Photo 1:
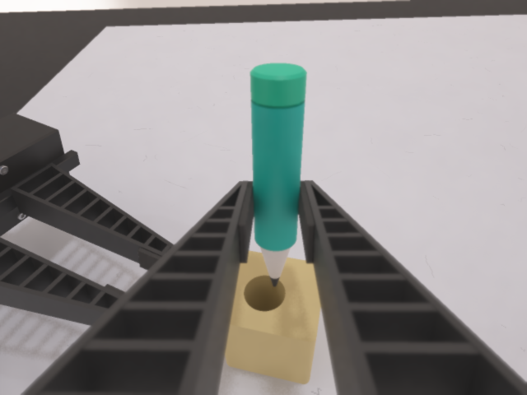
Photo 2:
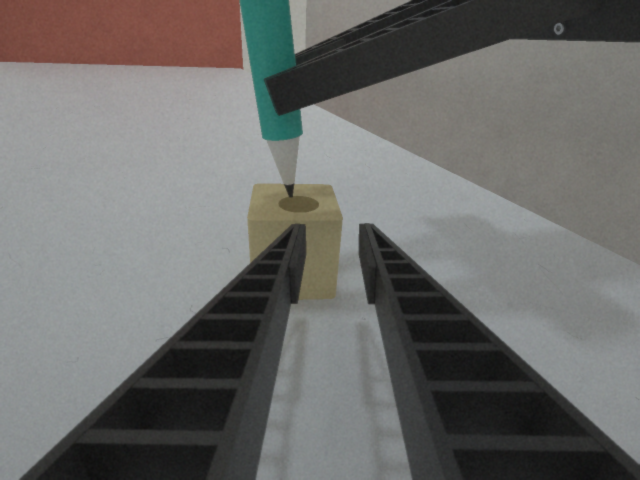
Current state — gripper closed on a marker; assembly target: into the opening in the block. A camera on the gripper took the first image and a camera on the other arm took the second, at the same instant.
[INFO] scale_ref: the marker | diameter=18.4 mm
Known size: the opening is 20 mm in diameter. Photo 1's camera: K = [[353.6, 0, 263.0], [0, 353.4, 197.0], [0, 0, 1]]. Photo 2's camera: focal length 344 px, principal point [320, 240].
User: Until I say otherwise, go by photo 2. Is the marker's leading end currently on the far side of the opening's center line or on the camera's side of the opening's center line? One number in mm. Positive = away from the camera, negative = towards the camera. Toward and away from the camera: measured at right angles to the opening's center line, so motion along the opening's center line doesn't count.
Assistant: 4.0
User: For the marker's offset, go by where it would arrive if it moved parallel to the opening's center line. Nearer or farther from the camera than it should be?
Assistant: farther
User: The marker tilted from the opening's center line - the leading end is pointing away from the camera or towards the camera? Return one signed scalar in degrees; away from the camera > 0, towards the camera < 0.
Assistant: 1
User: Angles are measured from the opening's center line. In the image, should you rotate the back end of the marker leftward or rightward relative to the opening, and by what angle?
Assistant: Rightward, 7°
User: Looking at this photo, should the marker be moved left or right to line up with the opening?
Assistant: It should be moved right.
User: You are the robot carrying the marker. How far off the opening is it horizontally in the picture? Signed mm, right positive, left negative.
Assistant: -3.9 mm
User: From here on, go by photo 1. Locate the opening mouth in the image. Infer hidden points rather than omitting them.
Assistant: [264, 292]
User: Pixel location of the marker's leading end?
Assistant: [274, 285]
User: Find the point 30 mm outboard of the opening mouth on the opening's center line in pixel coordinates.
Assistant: [263, 251]
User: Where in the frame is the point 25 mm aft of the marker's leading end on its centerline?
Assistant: [275, 246]
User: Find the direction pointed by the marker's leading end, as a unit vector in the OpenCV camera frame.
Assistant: [0.01, 0.83, 0.56]
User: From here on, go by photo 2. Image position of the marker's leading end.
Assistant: [290, 196]
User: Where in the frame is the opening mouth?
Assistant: [298, 203]
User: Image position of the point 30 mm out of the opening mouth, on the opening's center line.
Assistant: [300, 141]
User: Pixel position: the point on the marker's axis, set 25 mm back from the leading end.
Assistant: [284, 146]
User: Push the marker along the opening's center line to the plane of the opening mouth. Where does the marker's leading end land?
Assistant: [290, 200]
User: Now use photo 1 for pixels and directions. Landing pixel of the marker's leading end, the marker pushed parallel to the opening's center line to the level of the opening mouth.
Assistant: [274, 287]
